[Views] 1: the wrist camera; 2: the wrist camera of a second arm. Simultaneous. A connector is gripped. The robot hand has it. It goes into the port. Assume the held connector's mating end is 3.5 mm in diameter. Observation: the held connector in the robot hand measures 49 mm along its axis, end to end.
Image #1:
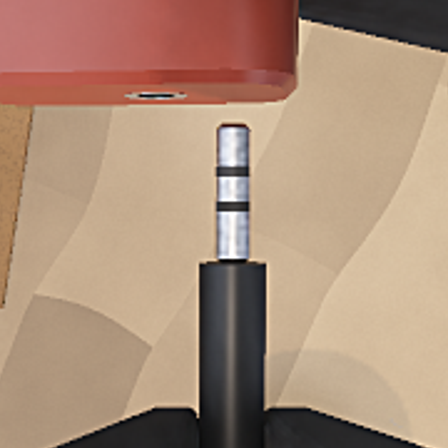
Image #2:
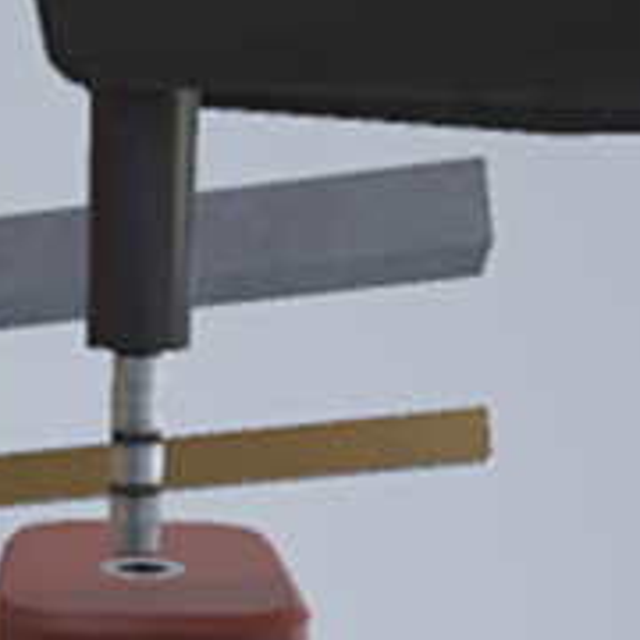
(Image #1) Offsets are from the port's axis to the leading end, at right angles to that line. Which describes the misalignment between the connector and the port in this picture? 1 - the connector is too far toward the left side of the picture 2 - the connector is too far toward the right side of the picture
2

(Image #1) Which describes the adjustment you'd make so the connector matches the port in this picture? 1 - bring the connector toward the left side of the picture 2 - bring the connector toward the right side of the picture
1
